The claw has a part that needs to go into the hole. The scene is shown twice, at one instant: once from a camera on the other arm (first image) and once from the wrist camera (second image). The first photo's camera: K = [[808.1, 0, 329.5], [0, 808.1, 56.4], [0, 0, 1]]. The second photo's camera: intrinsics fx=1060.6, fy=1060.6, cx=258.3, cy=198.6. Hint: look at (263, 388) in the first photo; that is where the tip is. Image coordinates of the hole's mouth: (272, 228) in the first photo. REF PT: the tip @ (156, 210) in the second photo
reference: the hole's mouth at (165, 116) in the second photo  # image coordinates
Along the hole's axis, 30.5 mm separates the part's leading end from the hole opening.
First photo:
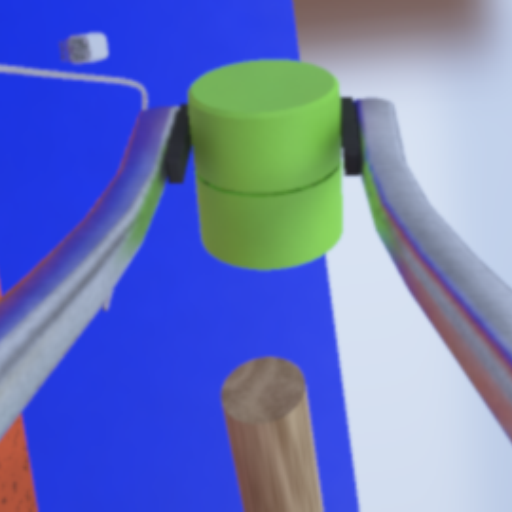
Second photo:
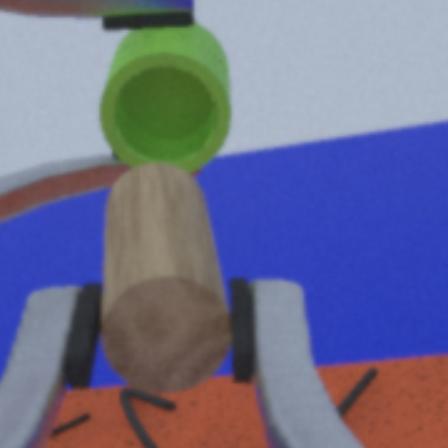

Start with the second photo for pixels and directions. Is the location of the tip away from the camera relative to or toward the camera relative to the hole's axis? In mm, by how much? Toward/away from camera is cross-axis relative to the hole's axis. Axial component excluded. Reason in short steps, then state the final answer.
The second photo: tip at (156, 210), hole at (165, 116)
The first photo: tip at (263, 388), hole at (272, 228)
Let g be the gap along the axis, d the offset away from the second photo's camera, and s the offset to the right in the second photo
s ≈ 0.3 mm
In the second photo it looks 13.3 mm out along the axis: 0.34 g + 0.94 d = 13.3
In the first photo it looks 26.0 mm out along the axis: 0.85 g + 0.05 d - 0.52 s = 26.0
Solving: g = 30.6 mm, d = 3.1 mm
So: 3.1 mm away

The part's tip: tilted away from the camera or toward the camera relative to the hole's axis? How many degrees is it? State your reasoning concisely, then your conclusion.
If it were straight, the part would be seen about 25° from end-on
It's seen about 21° from end-on
Its rear end leans 25 - 21 = 4° toward the camera, so its tip points away from the camera
So: 4 degrees away

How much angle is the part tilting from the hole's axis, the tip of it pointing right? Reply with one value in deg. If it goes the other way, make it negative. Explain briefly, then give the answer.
Tip at (156, 210)
30 mm back along its center line: (164, 302)
If it were straight, that would be at (143, 318)
The difference has a component of 18.6 px right
At about 8.67 px/mm, that's 18.6 / 8.67 = 2.1 mm
Its rear end leans asin(2.1 / 30) = 4° that way, so its tip points left
So: -4

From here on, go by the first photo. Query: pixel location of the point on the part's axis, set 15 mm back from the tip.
(274, 452)

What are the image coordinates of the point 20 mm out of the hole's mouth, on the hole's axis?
(279, 335)

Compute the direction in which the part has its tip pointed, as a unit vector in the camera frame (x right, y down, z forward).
[-0.09, -0.91, -0.41]

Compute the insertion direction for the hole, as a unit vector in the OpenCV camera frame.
[-0.03, -0.94, -0.34]

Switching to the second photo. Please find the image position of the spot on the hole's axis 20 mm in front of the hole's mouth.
(159, 161)

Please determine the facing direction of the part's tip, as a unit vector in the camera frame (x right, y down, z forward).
[-0.12, -0.35, 0.93]

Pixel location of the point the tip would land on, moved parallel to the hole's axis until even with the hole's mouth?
(165, 134)

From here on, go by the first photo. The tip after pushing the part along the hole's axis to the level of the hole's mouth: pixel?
(251, 230)
